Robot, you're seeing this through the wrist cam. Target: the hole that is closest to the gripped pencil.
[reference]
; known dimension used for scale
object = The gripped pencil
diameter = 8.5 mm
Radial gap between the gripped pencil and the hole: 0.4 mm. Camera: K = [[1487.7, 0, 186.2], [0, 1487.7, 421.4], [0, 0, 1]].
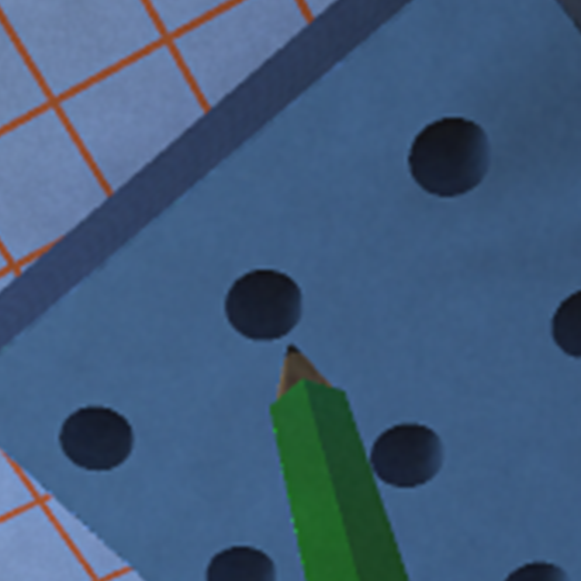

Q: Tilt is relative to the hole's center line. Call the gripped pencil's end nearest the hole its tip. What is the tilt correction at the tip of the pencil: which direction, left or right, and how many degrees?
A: Right, 3°
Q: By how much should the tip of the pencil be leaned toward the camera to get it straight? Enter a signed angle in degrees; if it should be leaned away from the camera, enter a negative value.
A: 5°
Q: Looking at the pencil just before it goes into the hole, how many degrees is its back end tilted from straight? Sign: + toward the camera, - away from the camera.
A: +5°
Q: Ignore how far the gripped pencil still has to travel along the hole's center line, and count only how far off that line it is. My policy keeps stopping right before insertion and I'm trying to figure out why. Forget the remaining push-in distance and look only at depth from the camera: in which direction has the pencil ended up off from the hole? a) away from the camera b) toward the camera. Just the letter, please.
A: b
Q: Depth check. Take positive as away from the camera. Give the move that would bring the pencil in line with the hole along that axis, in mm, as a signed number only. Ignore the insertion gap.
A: +2.7
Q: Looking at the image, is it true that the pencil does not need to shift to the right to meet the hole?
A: Yes
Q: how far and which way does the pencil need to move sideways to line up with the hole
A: 2.7 mm left
